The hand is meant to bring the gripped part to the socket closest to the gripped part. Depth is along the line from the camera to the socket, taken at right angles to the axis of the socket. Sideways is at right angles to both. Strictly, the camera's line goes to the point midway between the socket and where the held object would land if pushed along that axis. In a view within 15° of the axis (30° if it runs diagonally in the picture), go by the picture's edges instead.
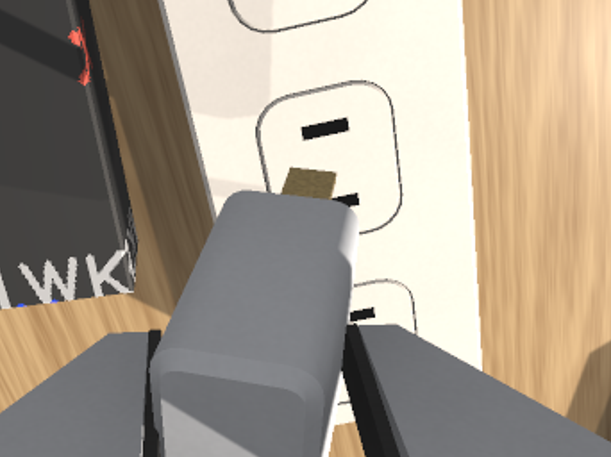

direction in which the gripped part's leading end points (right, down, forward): [0.24, -0.59, 0.77]
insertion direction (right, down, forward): [-0.05, -0.53, 0.85]
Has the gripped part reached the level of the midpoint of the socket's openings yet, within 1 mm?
no
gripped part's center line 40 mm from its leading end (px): [249, 418]
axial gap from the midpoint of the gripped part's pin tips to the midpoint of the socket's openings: 12.5 mm
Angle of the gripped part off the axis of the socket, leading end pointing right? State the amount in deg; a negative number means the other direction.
+18
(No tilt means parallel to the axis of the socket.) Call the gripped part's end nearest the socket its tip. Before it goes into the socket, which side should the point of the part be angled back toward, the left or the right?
It should be angled back toward the left.
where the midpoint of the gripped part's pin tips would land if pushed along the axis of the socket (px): [299, 174]
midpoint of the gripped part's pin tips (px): [310, 212]
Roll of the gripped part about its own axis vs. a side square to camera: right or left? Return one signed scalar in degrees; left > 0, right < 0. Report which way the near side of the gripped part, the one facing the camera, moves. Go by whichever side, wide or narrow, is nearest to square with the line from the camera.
+11
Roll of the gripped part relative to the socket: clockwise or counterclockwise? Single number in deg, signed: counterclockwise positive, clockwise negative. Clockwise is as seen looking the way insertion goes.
-12
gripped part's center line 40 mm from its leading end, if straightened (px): [367, 399]
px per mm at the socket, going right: 6.6
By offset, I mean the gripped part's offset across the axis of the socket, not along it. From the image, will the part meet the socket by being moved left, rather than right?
No
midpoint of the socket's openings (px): [331, 167]
